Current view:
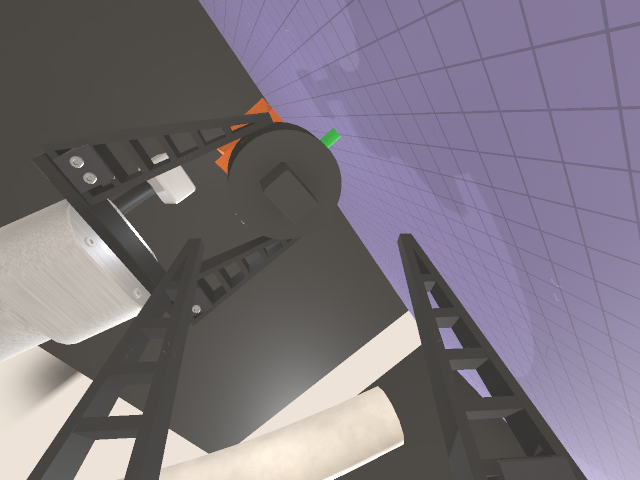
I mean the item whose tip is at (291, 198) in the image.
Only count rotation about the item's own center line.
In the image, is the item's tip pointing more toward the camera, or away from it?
toward

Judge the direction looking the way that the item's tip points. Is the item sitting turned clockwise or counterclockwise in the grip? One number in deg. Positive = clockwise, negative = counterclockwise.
18
